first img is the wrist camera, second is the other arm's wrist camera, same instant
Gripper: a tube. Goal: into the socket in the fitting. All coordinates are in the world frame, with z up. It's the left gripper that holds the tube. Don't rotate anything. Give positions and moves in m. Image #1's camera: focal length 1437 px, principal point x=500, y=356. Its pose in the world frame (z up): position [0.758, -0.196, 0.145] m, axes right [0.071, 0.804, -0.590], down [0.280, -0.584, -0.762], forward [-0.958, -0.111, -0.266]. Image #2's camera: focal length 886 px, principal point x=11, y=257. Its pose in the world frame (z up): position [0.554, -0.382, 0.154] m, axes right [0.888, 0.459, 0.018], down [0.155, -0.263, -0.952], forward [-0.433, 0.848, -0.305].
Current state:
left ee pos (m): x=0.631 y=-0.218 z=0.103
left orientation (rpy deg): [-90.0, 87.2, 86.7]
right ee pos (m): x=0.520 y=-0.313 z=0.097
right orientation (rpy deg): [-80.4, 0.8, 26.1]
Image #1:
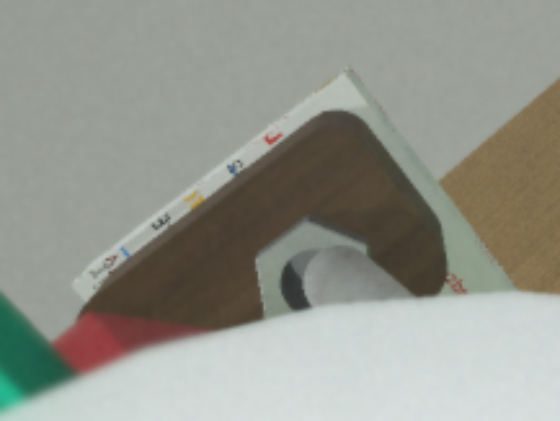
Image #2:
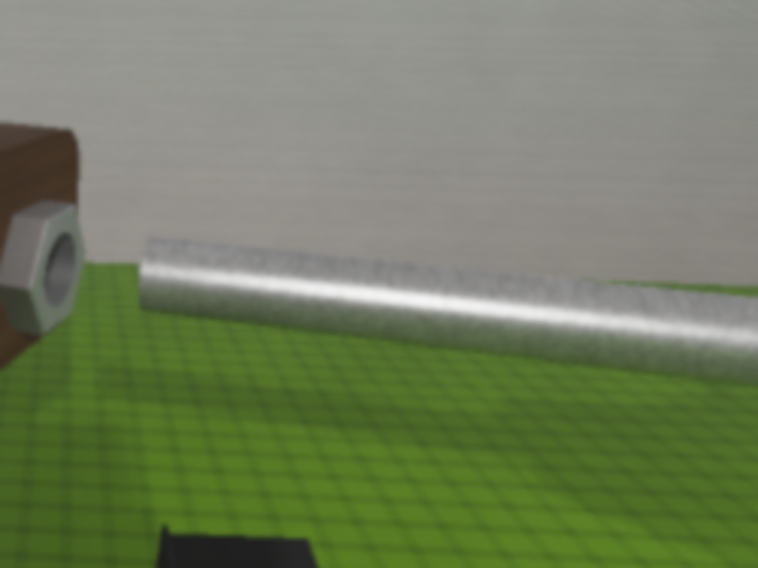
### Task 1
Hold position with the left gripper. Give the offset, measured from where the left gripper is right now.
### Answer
x=0.000 y=0.000 z=0.000
